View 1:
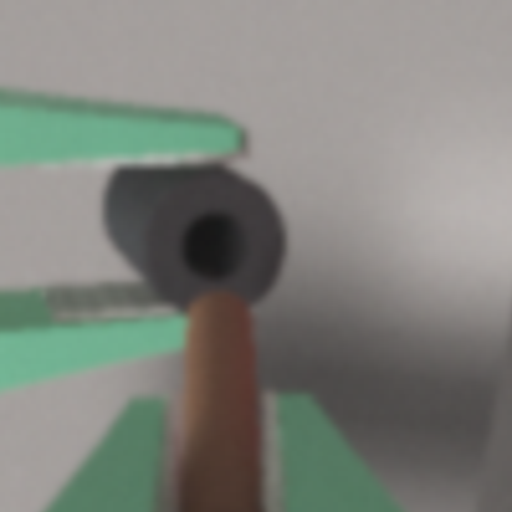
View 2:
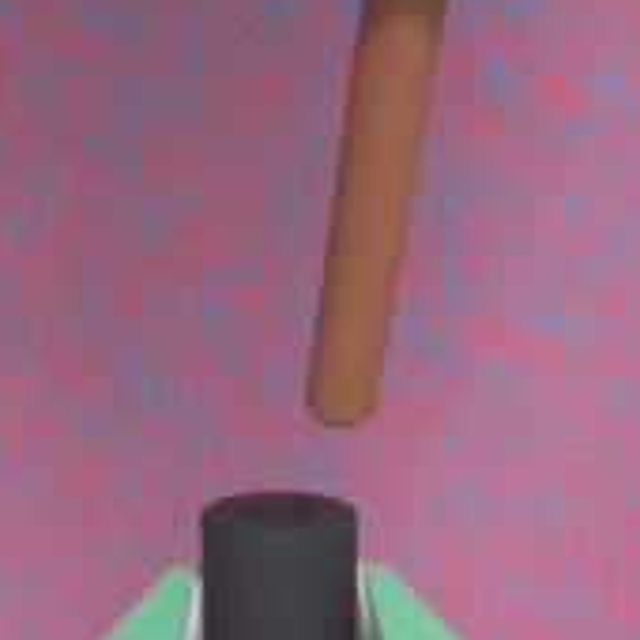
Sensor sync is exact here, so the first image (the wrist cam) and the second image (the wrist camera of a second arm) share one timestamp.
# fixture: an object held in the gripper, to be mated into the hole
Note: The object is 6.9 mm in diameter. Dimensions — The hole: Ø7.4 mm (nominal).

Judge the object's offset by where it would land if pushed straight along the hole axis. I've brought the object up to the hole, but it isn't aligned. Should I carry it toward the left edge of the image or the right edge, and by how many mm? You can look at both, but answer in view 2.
The left edge, 6 mm
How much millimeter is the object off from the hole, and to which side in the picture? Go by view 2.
6 mm to the right
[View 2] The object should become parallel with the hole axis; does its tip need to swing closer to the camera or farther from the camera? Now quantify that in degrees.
12 deg closer
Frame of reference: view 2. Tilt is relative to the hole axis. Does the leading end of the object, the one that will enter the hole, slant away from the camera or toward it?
away
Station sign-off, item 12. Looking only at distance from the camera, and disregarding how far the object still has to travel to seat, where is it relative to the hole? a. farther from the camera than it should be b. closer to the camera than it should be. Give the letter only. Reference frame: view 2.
b
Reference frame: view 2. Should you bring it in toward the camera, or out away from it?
Out away from it
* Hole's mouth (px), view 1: [214, 246]
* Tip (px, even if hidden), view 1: [219, 320]
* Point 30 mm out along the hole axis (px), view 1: [285, 302]
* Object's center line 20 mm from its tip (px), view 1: [220, 394]
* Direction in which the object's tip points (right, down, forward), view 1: [0.00, -0.45, 0.90]
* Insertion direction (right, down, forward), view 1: [-0.22, -0.32, 0.92]
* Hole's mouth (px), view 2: [279, 510]
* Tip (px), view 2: [338, 417]
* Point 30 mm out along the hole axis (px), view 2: [277, 193]
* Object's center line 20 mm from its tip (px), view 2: [371, 206]
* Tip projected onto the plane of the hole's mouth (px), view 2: [337, 514]
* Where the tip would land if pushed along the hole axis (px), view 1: [199, 301]
